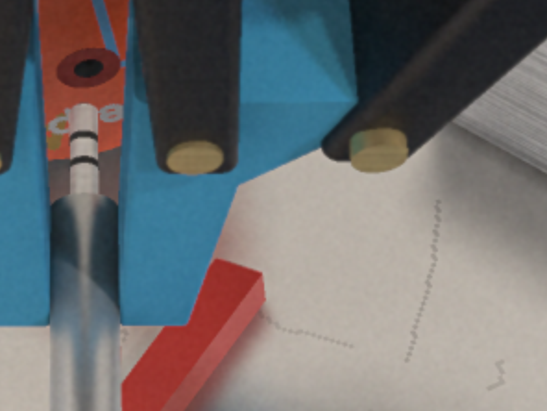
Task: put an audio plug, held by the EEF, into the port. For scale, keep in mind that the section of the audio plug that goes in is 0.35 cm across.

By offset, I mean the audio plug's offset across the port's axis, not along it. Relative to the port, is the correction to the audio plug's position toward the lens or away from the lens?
Away from the lens
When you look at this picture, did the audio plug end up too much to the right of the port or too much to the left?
left
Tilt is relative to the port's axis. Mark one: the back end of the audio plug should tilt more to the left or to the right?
right
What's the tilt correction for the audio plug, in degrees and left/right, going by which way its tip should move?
8° left
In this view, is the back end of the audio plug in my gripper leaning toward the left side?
Yes
